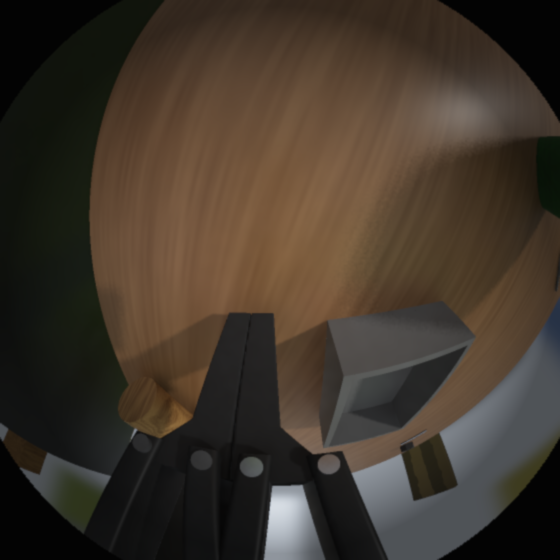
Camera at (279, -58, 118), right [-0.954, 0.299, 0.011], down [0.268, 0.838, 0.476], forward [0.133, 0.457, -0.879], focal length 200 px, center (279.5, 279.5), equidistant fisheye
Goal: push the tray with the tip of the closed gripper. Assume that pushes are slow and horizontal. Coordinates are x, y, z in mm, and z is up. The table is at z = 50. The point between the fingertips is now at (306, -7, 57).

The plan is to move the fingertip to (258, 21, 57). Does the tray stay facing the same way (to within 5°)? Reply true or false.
false
